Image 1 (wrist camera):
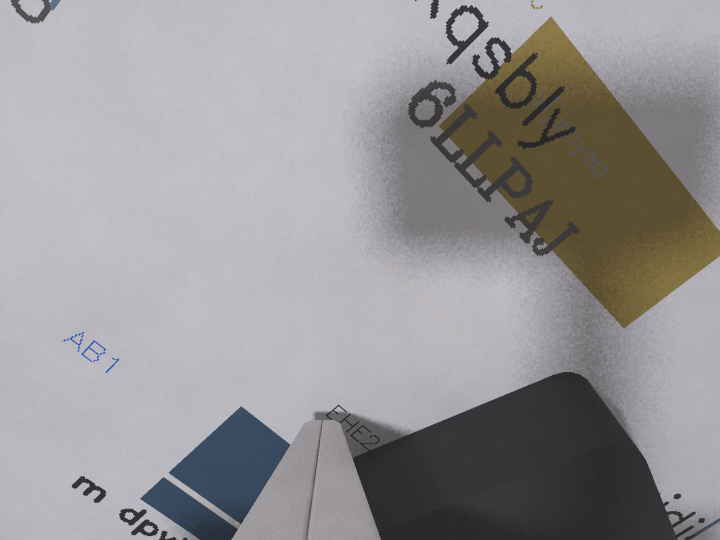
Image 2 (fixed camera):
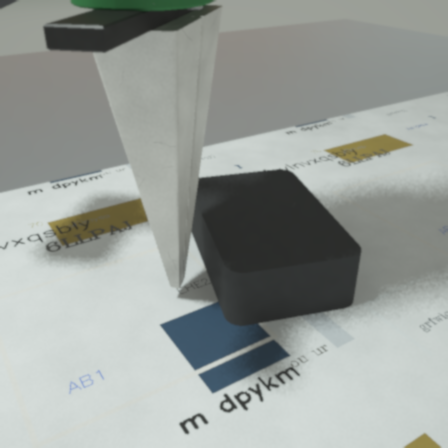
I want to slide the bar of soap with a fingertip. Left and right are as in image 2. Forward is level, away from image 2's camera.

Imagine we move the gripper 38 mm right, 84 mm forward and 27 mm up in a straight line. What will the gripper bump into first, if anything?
The bar of soap
